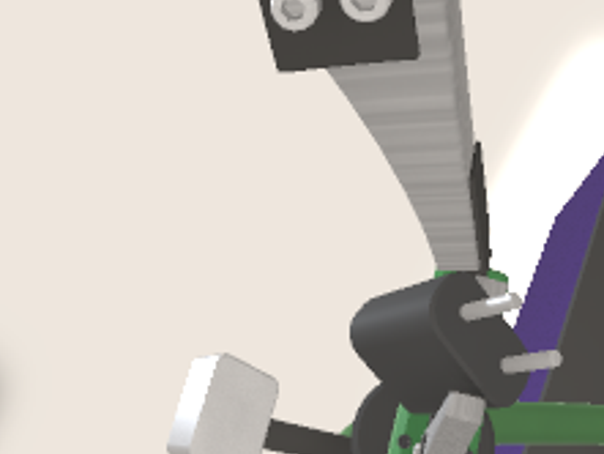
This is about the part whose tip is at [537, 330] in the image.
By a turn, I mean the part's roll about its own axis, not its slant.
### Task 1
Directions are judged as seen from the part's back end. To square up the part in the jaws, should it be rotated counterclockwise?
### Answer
no
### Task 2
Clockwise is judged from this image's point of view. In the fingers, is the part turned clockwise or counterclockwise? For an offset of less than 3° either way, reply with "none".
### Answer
clockwise
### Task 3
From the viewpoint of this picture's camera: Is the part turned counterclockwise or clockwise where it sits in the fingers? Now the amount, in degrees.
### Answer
23° clockwise
